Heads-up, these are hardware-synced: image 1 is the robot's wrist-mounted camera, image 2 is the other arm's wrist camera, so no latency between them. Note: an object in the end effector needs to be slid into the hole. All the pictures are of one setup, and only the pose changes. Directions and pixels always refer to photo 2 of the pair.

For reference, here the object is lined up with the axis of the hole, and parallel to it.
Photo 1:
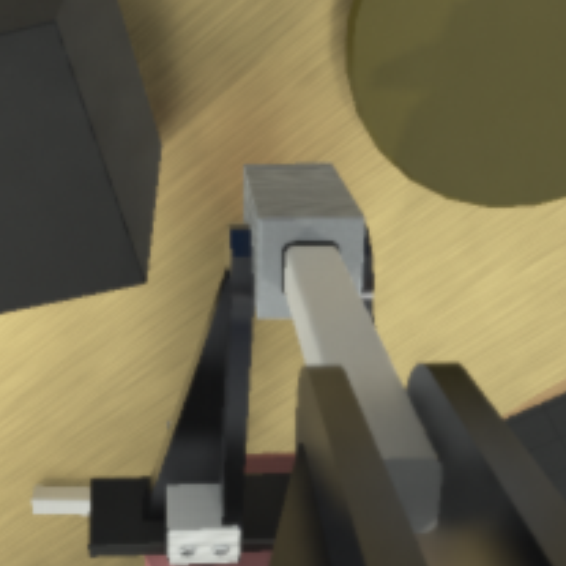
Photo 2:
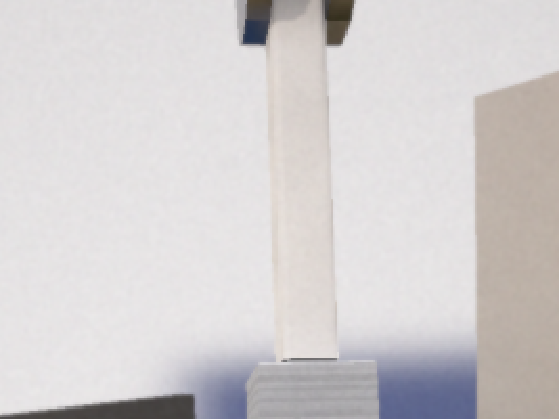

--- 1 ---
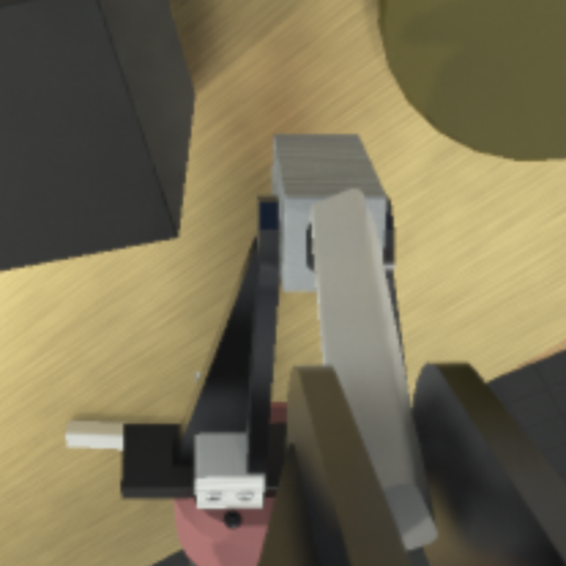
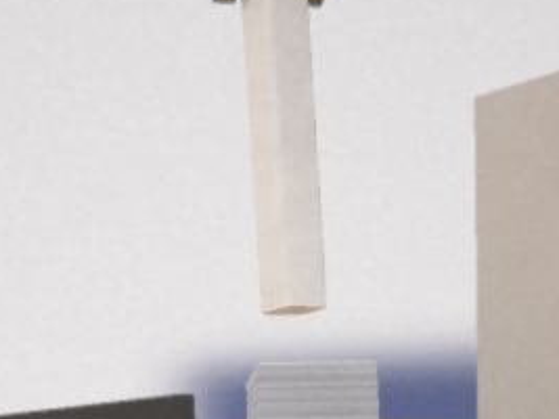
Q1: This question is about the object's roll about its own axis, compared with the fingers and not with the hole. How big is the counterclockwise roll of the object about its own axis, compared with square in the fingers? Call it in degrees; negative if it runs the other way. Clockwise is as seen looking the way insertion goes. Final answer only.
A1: +24.7
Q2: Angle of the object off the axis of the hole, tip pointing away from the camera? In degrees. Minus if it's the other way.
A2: +5.9
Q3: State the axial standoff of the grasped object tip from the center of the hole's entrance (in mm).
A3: 12

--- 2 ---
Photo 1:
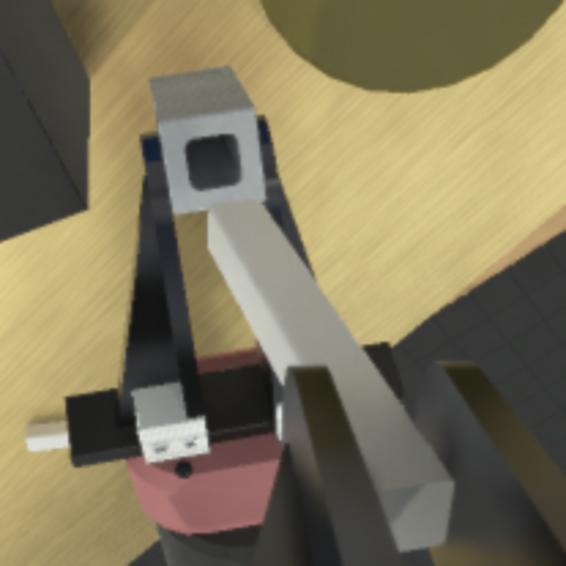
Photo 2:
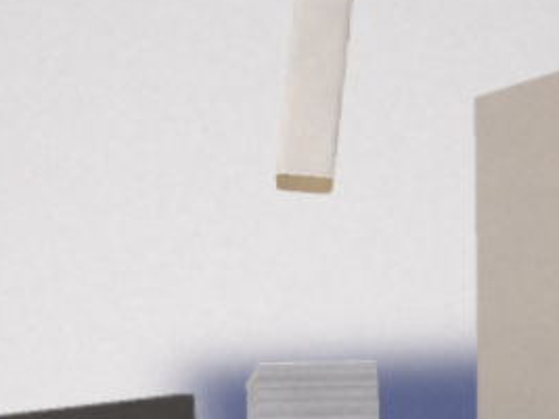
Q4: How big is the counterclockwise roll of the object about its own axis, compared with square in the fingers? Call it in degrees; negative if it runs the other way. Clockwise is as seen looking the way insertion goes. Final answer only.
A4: -0.9
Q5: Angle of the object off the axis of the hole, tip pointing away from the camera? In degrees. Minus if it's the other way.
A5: +6.0
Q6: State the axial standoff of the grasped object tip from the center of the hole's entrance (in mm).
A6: 30
